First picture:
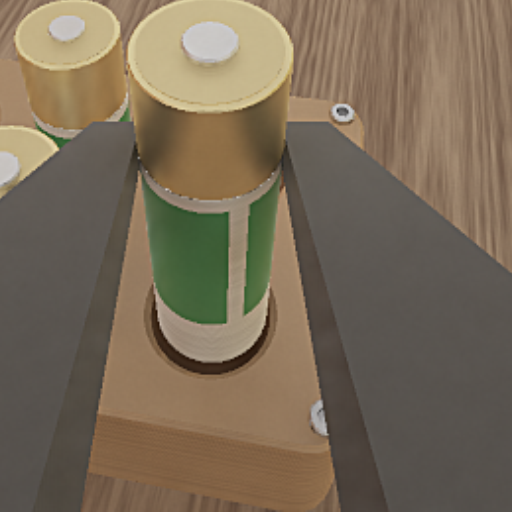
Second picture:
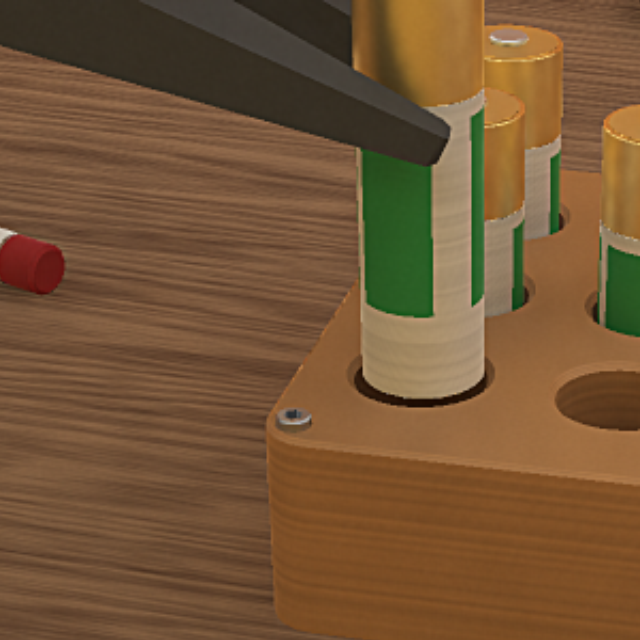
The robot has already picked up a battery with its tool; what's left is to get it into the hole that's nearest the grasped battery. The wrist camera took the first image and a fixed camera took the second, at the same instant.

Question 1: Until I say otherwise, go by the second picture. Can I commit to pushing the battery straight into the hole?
Yes. It's lined up and straight, so slide it straight in.
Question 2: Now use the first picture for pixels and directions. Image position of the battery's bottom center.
(212, 308)
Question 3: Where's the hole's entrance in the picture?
(210, 311)
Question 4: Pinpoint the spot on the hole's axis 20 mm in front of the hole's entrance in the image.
(210, 256)
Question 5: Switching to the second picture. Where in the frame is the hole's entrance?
(421, 372)
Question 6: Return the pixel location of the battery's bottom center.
(423, 372)
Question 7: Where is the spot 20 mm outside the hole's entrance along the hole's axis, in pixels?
(419, 266)
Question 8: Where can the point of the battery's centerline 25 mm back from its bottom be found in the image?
(421, 238)
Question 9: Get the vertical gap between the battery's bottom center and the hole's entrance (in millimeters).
0.2
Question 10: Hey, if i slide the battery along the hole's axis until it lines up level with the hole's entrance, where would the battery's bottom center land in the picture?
(423, 373)
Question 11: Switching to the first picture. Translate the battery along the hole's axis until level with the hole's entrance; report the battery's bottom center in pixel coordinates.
(212, 308)
